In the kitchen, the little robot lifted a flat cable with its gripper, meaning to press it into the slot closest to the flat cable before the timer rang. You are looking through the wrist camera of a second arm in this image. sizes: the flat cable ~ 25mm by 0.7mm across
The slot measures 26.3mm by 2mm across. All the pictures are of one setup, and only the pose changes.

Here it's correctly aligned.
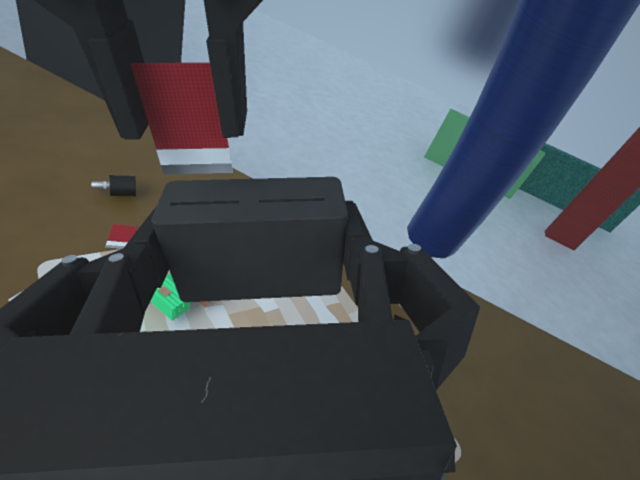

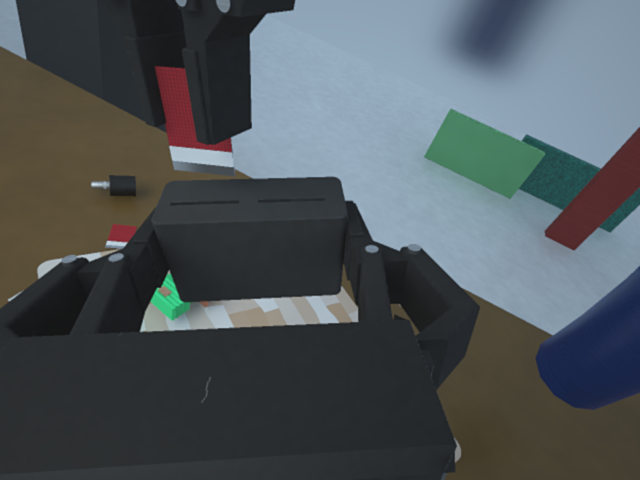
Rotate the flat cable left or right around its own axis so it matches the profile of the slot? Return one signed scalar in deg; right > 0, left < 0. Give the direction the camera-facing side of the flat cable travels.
13

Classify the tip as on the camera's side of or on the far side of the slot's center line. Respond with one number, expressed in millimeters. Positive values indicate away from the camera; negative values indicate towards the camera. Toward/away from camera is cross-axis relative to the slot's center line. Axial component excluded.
9
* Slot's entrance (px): [205, 202]
